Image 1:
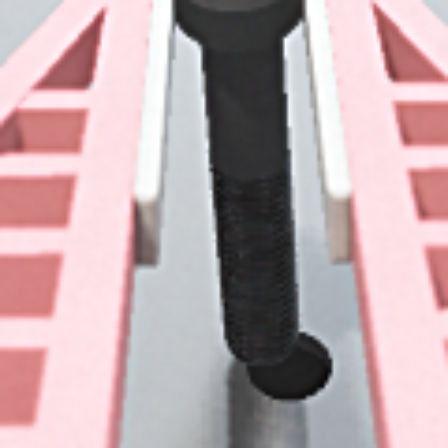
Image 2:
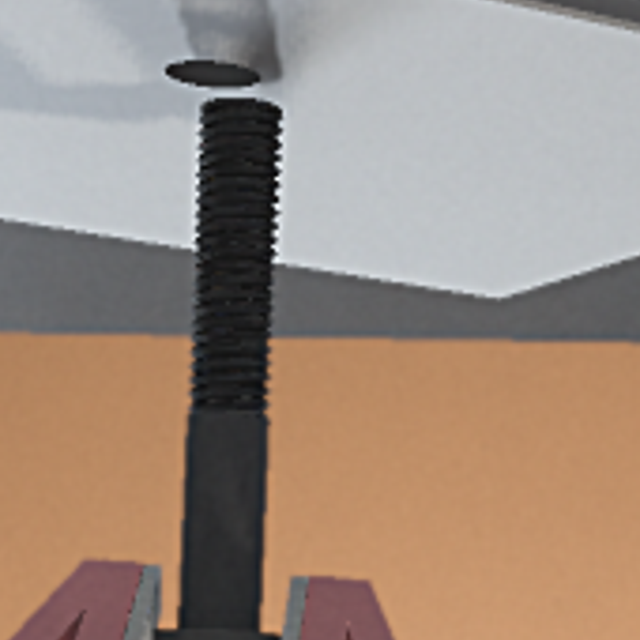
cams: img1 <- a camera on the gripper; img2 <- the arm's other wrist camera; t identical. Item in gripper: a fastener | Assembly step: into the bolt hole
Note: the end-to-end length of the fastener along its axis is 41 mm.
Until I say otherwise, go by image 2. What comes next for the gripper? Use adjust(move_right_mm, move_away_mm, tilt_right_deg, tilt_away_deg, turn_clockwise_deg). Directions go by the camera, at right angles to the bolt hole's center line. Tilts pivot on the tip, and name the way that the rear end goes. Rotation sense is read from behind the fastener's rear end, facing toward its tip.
adjust(-2.2, -1.2, -2, 0, 0)
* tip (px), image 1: [262, 337]
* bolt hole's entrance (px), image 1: [289, 365]
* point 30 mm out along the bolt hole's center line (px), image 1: [285, 101]
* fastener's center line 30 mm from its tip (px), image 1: [243, 70]
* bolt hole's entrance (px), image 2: [212, 74]
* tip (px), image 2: [241, 107]
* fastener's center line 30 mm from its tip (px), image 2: [223, 536]
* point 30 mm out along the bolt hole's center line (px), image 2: [181, 505]
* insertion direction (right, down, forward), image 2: [0.07, -1.00, 0.05]
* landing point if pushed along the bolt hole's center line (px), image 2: [243, 82]
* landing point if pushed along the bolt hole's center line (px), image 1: [262, 351]
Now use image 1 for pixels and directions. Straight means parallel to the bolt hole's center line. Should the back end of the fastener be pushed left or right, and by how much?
Right, 2°
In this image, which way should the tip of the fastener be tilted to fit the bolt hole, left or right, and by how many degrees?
Left, 2 degrees
